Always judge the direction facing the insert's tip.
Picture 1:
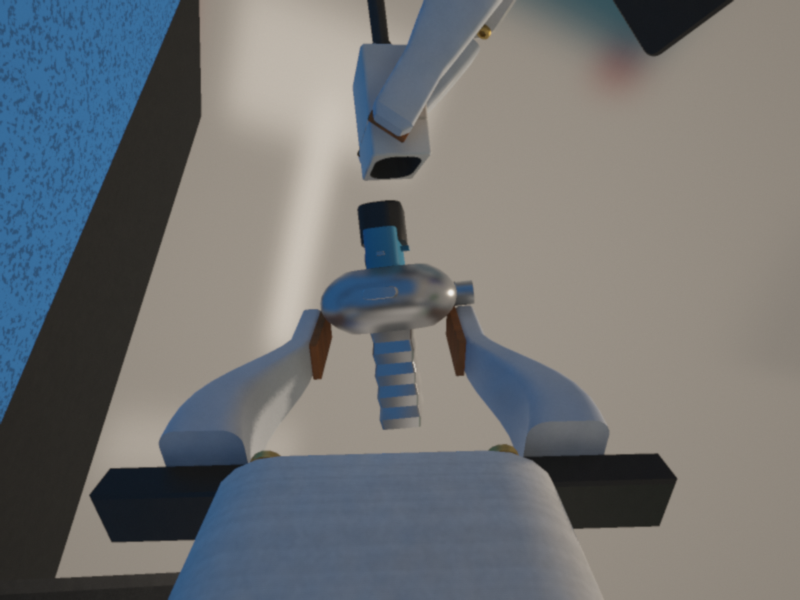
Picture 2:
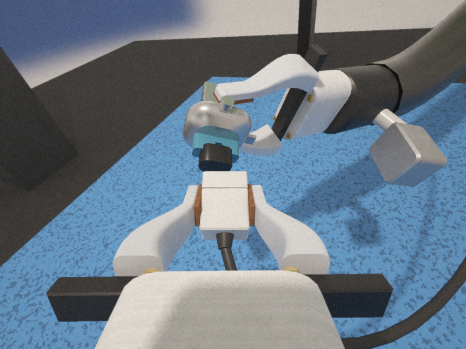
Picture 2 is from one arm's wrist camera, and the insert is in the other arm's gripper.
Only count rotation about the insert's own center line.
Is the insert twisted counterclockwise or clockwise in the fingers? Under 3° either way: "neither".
clockwise
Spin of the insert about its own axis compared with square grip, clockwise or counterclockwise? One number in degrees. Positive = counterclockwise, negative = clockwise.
-6
